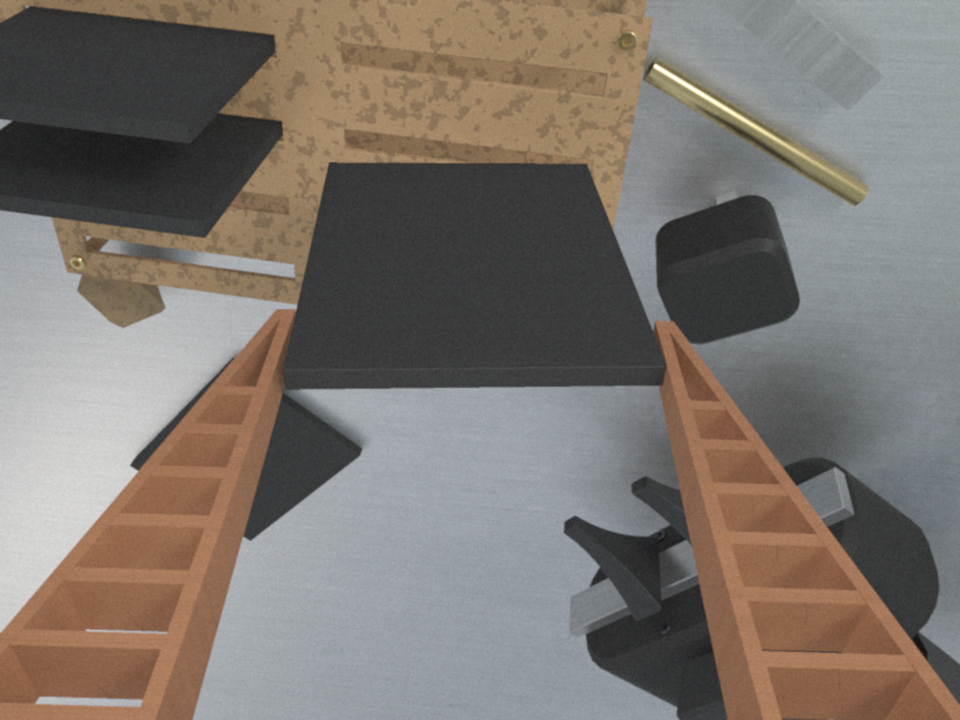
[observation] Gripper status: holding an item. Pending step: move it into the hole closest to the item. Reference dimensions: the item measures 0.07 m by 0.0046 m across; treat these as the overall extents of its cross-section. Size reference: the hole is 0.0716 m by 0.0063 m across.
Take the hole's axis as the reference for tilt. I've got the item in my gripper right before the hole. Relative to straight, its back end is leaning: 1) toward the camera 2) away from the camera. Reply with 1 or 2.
1

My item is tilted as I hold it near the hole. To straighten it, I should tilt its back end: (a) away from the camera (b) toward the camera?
a

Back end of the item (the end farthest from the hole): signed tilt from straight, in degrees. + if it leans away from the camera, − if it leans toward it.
-7°

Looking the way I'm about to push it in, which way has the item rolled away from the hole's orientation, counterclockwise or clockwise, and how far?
Counterclockwise, 2°.

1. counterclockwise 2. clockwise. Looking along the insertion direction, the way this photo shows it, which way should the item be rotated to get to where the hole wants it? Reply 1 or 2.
2

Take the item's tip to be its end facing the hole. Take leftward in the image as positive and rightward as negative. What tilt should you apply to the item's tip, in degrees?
-10°

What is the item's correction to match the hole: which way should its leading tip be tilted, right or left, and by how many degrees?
Right, 10 degrees

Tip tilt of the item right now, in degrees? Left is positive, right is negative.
+10°

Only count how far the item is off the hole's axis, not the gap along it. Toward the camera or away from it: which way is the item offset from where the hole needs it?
Toward
